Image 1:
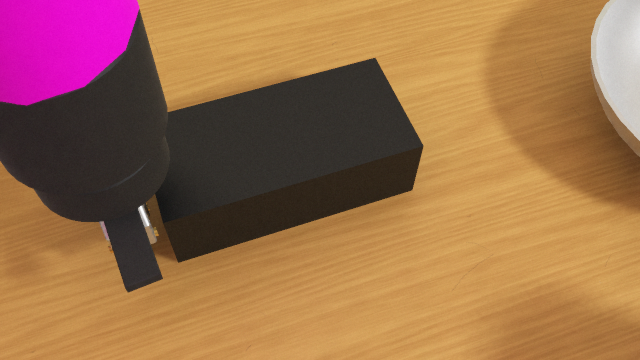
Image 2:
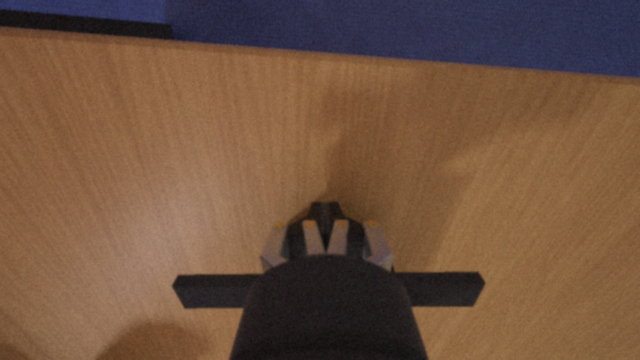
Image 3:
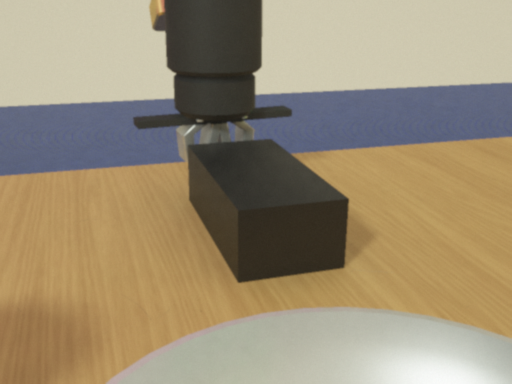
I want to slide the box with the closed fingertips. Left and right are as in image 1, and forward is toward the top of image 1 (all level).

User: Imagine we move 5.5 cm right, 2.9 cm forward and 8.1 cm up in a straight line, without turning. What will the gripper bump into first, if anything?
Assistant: The box
